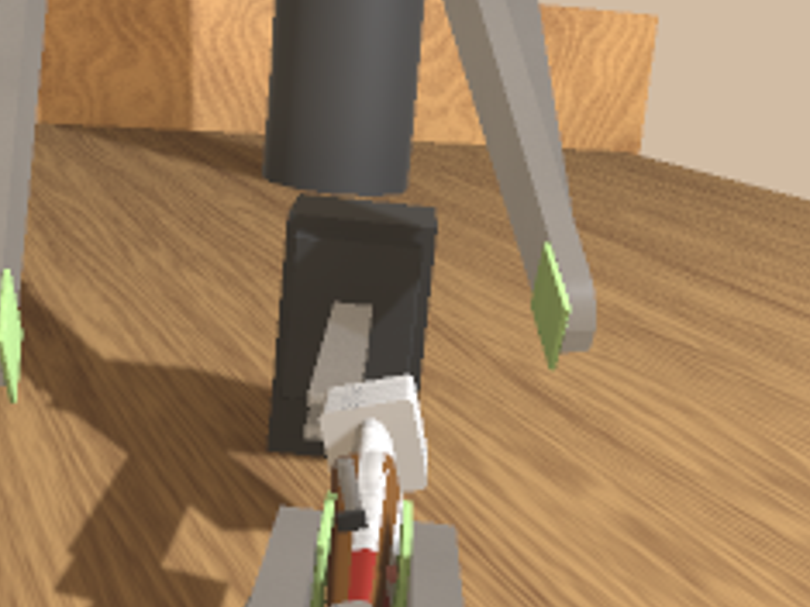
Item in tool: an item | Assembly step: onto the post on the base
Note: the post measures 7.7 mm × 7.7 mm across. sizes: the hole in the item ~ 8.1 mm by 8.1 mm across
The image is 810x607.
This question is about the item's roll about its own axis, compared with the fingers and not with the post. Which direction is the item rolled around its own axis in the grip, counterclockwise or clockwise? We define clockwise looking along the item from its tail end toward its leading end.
Counterclockwise

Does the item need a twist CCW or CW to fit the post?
It needs a 17° twist CW.

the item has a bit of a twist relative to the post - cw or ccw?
ccw

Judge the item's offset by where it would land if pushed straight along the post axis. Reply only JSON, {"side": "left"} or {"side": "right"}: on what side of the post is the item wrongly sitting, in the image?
{"side": "right"}

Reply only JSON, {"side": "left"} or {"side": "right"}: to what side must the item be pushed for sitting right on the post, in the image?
{"side": "left"}

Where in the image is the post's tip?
(330, 420)

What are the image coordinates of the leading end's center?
(376, 423)

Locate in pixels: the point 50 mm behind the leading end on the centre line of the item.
(362, 562)

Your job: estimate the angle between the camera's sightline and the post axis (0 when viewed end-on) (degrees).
19 deg

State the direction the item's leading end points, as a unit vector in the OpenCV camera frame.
[0.07, -0.18, 0.98]

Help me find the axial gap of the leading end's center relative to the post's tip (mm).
0 mm

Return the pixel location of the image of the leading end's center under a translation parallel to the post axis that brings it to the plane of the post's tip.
(376, 422)
